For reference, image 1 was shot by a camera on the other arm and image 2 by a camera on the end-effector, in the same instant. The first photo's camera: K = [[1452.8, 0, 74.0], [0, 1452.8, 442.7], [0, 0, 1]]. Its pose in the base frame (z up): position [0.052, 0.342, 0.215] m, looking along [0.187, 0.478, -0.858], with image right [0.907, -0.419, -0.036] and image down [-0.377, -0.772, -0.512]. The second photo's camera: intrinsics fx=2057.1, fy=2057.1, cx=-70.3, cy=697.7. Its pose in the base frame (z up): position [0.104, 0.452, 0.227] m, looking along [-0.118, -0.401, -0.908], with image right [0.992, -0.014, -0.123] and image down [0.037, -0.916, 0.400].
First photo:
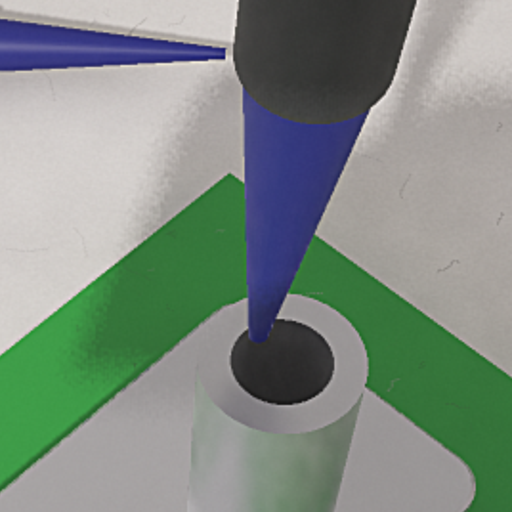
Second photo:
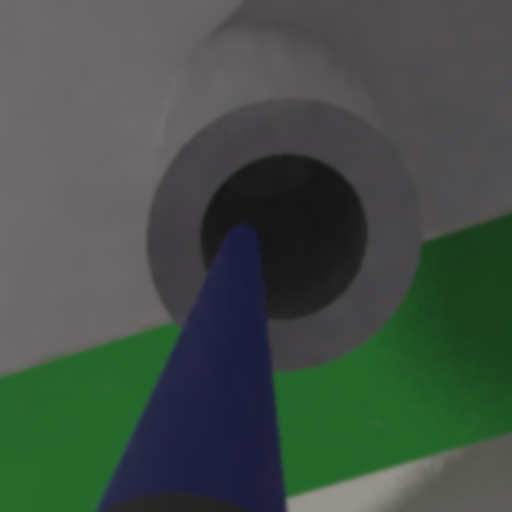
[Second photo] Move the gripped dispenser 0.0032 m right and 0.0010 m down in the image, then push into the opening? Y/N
No. Swing the gripped dispenser's rear end 3.7° right and 9.1° up in the image, pivoting on its tip. Then make that move, and guide it straight in.
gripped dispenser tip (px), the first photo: (258, 333)
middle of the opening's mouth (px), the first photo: (282, 361)
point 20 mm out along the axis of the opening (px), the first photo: (298, 256)
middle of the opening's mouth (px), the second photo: (283, 238)
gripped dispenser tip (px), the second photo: (242, 240)
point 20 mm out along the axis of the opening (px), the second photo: (293, 298)
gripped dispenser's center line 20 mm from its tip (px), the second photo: (222, 351)
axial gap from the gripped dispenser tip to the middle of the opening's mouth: 0.0063 m
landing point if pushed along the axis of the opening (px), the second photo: (240, 223)
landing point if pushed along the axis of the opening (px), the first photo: (254, 364)
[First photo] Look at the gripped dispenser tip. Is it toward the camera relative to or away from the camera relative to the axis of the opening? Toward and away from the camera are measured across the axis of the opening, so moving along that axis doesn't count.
toward
